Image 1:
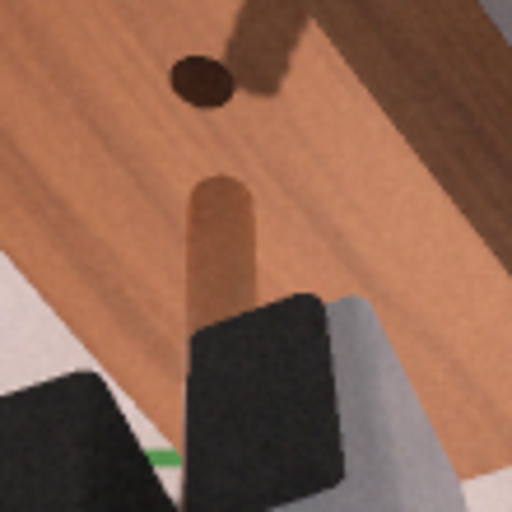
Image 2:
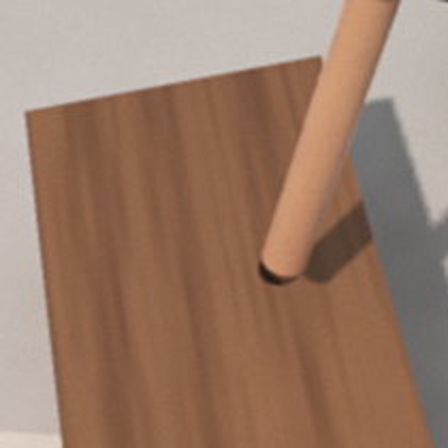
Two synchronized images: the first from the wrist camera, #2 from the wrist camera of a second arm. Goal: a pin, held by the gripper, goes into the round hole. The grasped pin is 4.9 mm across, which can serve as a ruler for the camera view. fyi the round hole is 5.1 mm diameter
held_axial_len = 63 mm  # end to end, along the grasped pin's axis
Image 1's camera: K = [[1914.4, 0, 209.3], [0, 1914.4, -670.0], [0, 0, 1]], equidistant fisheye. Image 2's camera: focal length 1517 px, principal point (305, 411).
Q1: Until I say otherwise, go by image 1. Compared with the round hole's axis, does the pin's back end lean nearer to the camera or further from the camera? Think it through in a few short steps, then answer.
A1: Tip at (220, 203)
10 mm back along its center line: (221, 264)
If it were straight, that would be at (184, 288)
The difference has a component of 30.5 px nearer to the camera
At about 10.05 px/mm, that's 30.5 / 10.05 = 3.0 mm
Its back end leans asin(3.0 / 10) = 17° that way, so its tip points further from the camera
Answer: nearer

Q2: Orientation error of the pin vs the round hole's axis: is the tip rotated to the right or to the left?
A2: left

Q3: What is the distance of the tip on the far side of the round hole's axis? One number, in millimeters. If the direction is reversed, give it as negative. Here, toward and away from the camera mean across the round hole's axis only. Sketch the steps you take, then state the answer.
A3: Image 1: tip at (220, 203), round hole at (202, 82)
Image 2: tip at (283, 261), round hole at (280, 268)
Let g be the gap along the axis, d the offset away from image 1's camera, and s the offset to the right in image 1
s ≈ 5.0 mm
In image 1 it looks 7.8 mm out along the axis: 0.63 g + 0.78 d - 0.02 s = 7.8
In image 2 it looks 0.6 mm out along the axis: 0.65 g - 0.49 d - 0.58 s = 0.6
Solving: g = 8.1 mm, d = 3.6 mm
Answer: 3.6
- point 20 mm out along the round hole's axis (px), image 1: (124, 244)
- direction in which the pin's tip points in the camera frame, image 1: [0.00, 0.00, 1.00]
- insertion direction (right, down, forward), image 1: [0.26, -0.23, 0.94]
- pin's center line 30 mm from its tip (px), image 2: (361, 32)
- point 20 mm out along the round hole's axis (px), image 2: (262, 142)
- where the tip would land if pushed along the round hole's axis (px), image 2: (290, 308)
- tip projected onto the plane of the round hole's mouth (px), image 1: (247, 140)
